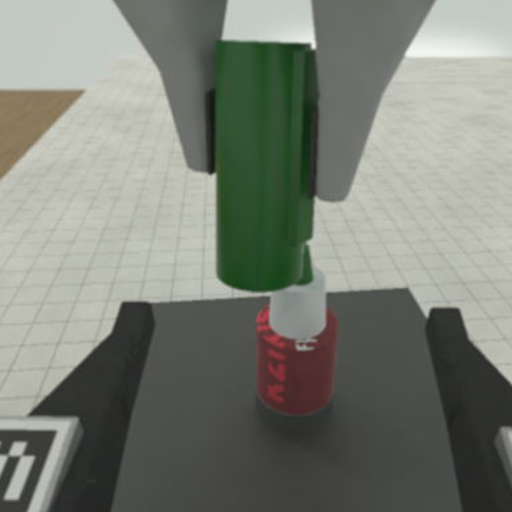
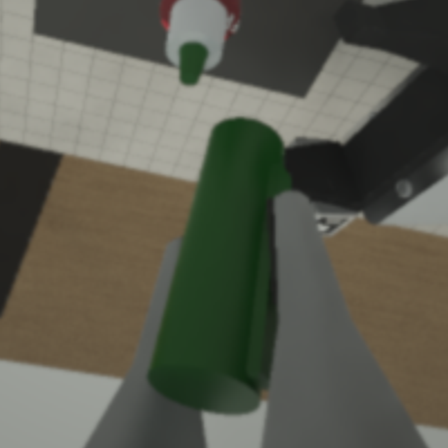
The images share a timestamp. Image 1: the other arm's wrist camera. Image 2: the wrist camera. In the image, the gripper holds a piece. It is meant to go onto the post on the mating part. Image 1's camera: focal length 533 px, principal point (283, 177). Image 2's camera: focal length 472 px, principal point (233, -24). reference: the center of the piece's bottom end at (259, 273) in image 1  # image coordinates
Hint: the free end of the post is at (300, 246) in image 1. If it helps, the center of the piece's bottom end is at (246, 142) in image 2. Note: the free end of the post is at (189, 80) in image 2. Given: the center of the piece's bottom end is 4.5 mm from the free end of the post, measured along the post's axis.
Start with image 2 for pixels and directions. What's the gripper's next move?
Tilt the piece's rear end 7° to the right and 3° away from the viewer, pivoting on its leading end. Move the piece 15 mm to the left and 16 mm toward the viewer. Then slide it straight on.
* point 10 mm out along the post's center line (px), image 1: (301, 211)
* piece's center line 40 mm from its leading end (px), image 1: (262, 90)
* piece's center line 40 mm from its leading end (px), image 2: (214, 323)
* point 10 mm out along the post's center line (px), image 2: (183, 114)
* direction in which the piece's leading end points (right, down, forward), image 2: [0.17, -0.53, 0.83]
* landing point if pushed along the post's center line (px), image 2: (247, 127)
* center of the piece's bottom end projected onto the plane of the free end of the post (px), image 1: (259, 290)
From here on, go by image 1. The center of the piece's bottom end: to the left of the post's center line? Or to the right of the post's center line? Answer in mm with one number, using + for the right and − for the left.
-10
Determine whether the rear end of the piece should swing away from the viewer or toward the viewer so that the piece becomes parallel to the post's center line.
toward
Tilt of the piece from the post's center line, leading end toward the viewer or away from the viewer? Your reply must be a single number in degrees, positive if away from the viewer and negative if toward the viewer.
-8
